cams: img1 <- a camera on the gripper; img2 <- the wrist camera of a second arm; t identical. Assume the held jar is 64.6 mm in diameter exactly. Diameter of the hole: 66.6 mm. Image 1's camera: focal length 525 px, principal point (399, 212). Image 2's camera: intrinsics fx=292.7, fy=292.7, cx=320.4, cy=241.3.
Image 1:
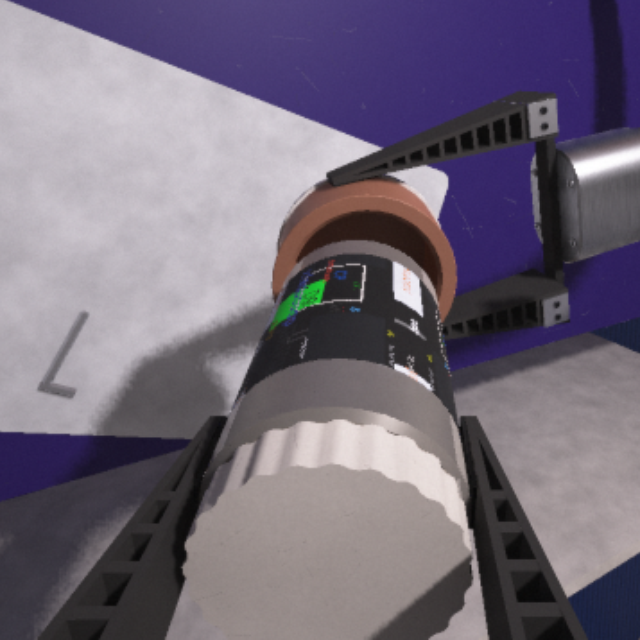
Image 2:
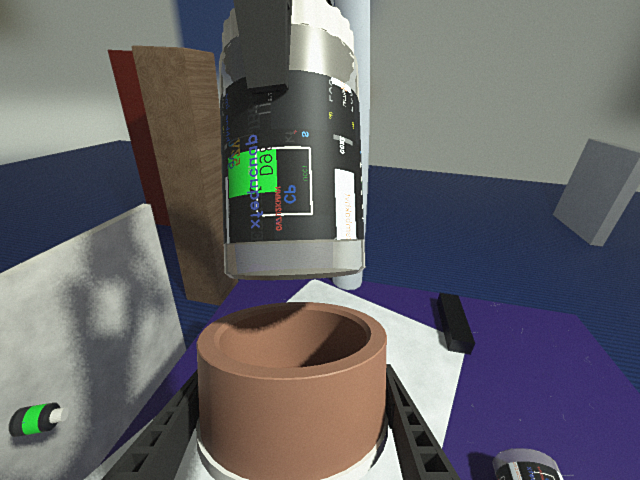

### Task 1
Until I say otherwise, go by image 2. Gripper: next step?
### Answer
Swing the held jar's tail end 7 degrees toward the viewer, pivoting on its leading end. Shift the held jar 0.0011 m to the left and 0.0045 m toward the viewer. Then guide it straight in.
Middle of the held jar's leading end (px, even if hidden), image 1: (358, 311)
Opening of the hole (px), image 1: (366, 284)
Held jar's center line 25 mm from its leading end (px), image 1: (354, 346)
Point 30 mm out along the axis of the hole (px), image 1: (371, 316)
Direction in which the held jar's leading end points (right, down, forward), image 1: [-0.02, -0.34, 0.94]
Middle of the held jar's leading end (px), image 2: (296, 272)
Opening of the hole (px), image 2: (294, 328)
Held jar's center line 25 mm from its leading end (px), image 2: (294, 220)
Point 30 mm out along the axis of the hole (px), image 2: (293, 264)
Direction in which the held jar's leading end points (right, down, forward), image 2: [0.03, 1.00, -0.02]
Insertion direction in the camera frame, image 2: [0.00, 1.00, 0.09]
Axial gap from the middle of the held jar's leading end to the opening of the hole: 0.0253 m
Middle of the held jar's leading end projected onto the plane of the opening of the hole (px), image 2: (296, 324)
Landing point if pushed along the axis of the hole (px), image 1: (356, 285)
